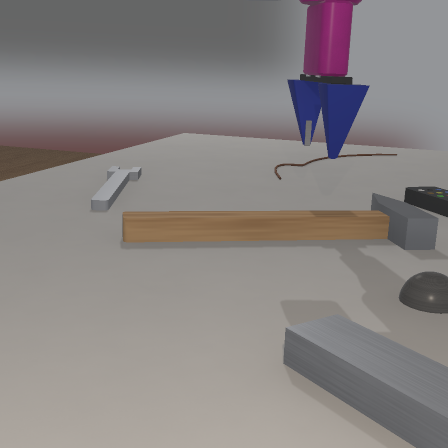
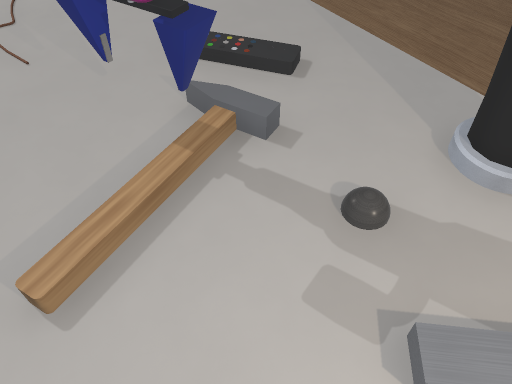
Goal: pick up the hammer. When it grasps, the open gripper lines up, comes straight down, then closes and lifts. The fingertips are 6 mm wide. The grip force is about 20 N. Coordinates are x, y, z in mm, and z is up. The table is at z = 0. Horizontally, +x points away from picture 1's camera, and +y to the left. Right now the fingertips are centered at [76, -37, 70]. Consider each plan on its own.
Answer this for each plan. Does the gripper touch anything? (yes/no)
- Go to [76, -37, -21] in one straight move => yes
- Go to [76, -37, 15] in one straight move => yes
